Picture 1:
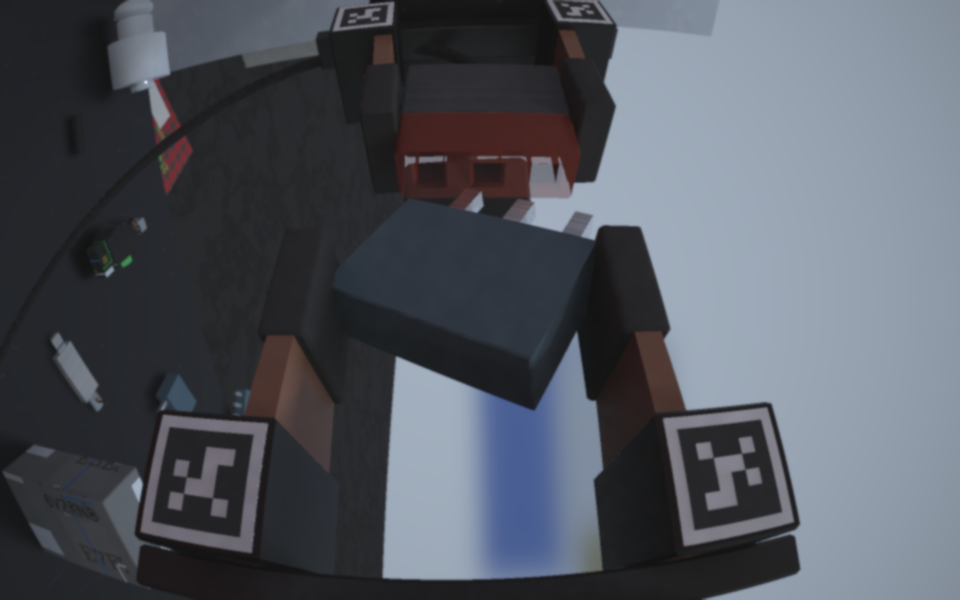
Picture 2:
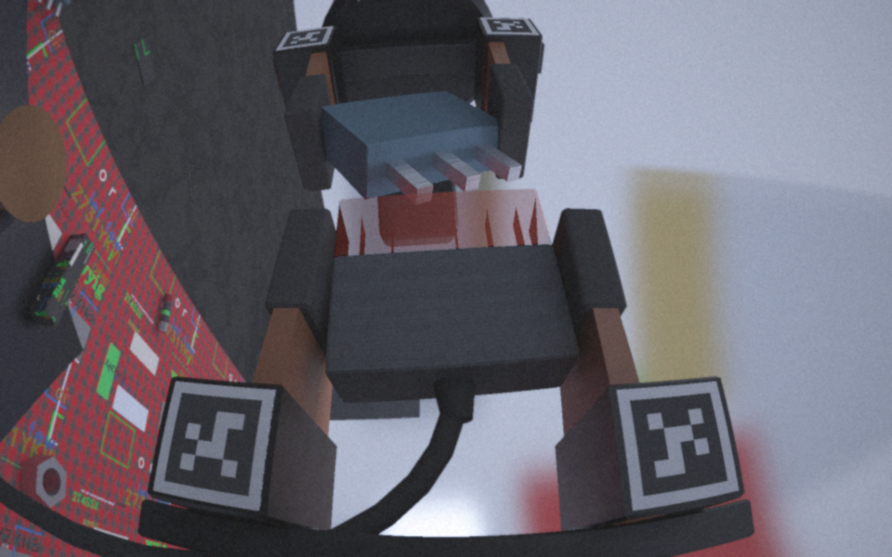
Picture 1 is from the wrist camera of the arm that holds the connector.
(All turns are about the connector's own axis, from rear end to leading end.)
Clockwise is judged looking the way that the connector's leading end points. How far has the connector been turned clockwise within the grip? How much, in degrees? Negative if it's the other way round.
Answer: -9
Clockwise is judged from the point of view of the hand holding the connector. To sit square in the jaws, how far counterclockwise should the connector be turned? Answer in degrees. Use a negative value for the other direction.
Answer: -9
